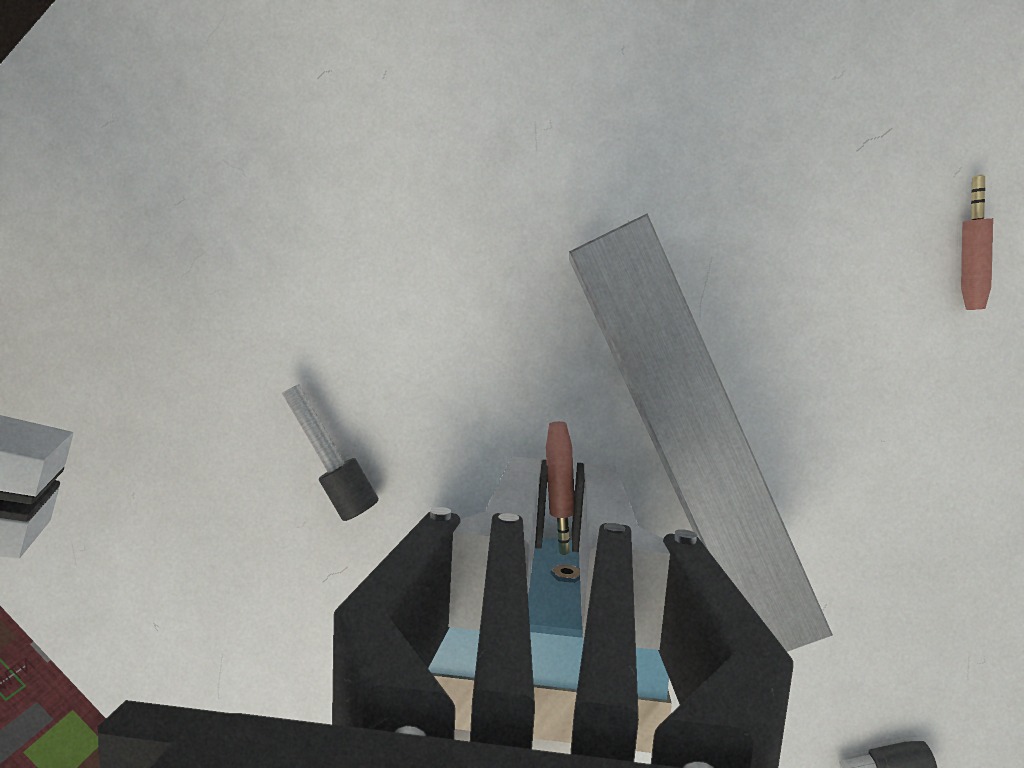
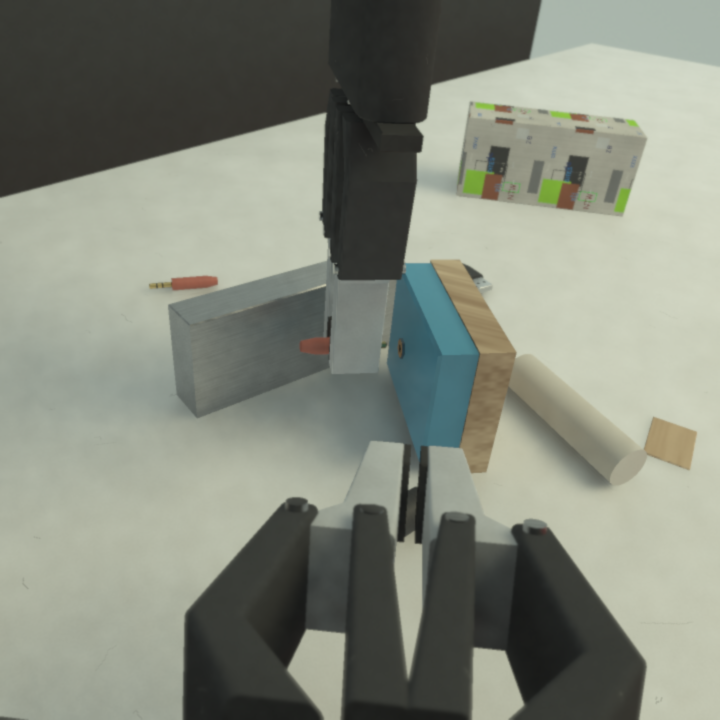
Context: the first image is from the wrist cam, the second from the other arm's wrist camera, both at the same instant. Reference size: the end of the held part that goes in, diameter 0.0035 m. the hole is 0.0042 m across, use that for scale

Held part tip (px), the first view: x=564, y=552
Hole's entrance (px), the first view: x=566, y=571
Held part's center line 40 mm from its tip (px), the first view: x=558, y=432
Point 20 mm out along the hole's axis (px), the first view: x=571, y=512
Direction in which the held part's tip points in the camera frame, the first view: [0.07, 0.97, 0.24]
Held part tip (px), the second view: x=386, y=344
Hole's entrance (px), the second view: x=399, y=348
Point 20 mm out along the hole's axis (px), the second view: x=360, y=349
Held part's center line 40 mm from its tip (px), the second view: x=306, y=346
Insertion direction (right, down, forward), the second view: [0.98, -0.03, 0.17]
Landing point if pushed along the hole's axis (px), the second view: x=401, y=344
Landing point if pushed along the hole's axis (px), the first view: x=562, y=575

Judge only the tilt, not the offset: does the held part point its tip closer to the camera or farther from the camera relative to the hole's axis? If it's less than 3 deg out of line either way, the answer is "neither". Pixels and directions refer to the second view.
Farther

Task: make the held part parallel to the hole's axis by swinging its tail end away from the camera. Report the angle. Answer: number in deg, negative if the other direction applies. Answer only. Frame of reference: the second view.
9

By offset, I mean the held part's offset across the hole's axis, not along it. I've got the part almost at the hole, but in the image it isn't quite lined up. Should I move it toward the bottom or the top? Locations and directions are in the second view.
bottom

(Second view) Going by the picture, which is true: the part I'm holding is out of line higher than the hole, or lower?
higher

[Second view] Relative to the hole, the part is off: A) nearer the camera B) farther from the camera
A
